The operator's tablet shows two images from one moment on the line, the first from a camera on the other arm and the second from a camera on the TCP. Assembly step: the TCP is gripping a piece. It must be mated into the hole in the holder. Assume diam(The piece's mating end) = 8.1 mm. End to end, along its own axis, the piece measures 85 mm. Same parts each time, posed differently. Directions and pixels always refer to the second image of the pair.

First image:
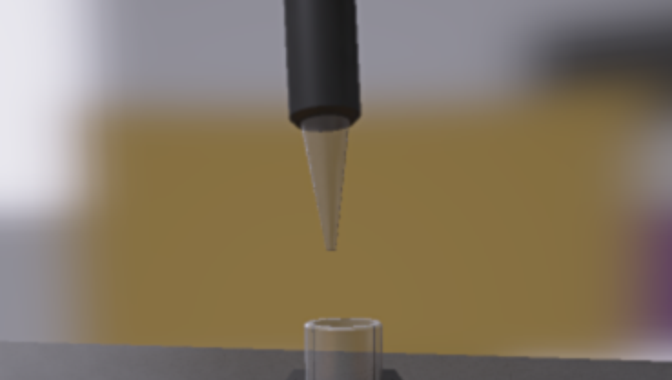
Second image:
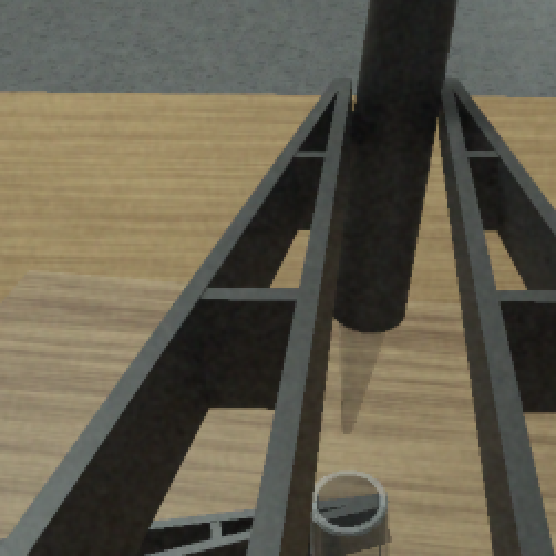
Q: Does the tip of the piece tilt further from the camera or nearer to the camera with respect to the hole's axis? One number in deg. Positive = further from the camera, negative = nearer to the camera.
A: -3.6
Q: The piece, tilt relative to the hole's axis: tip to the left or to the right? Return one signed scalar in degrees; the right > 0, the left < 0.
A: -9.0
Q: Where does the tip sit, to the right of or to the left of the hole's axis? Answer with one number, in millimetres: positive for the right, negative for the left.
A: +0.1

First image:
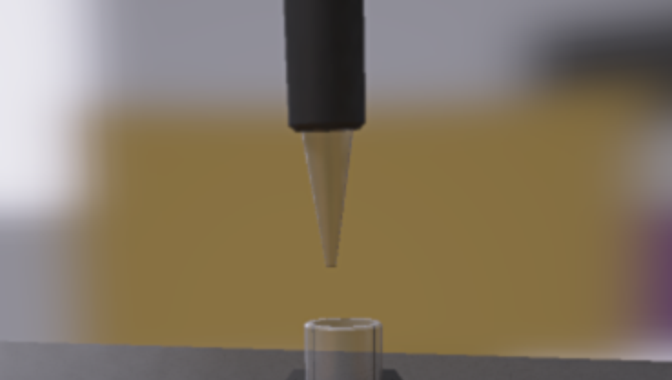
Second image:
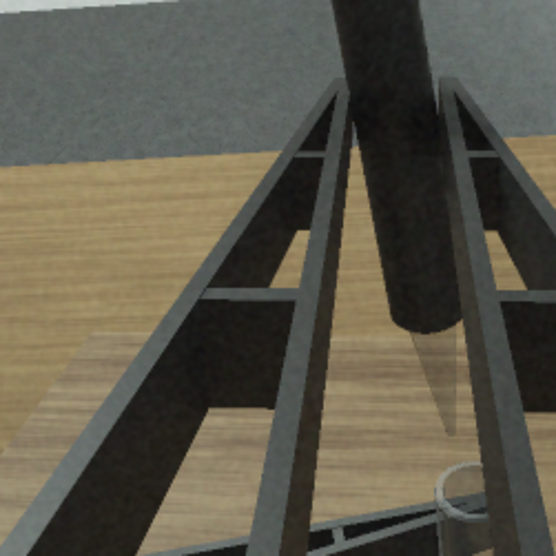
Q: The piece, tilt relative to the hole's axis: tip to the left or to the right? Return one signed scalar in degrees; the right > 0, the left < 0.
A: +4.7
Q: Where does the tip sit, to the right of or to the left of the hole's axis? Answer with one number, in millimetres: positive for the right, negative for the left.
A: -3.0
